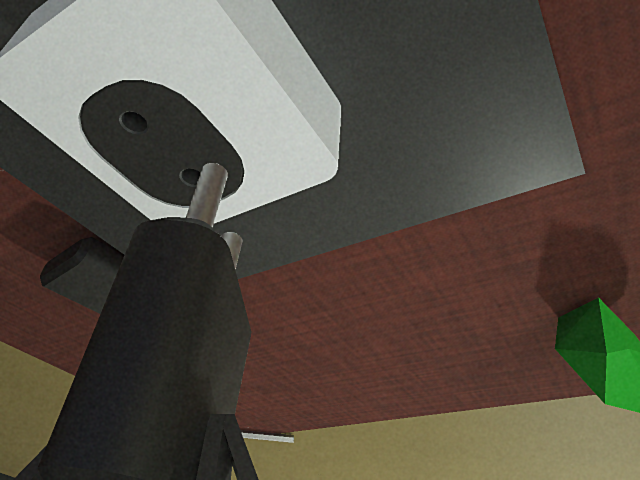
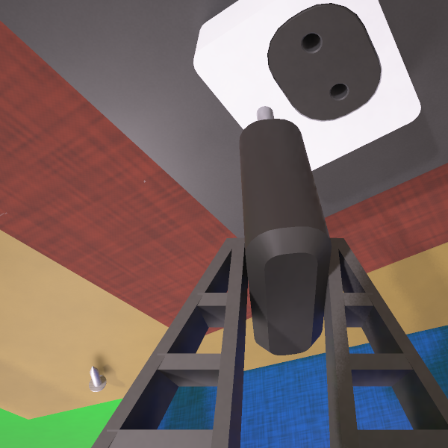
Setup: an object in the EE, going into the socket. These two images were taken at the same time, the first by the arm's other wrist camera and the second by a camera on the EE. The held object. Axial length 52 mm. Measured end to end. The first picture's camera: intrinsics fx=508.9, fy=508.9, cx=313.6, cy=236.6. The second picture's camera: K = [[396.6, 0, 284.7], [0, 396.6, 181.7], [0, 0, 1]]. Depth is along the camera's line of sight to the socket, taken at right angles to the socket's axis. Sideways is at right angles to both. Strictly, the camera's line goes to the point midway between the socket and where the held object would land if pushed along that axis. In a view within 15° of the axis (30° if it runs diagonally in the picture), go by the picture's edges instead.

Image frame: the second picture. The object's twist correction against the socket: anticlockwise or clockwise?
The twist correction is anticlockwise.

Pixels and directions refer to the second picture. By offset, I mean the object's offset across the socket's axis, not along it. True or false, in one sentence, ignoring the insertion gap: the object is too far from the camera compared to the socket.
True, it is too far from the camera.

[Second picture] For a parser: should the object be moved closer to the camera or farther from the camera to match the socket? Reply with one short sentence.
It should be moved closer to the camera.

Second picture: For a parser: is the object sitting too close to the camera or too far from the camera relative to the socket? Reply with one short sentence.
It is too far from the camera.

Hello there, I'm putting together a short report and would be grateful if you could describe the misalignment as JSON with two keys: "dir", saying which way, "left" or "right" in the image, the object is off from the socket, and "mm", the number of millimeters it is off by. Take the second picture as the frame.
{"dir": "left", "mm": 21.3}

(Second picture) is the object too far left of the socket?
yes

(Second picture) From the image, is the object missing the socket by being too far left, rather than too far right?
Yes

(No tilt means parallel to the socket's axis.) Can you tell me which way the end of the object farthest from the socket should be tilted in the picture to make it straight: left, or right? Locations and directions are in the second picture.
Left

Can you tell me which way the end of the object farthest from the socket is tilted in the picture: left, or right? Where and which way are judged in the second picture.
Right
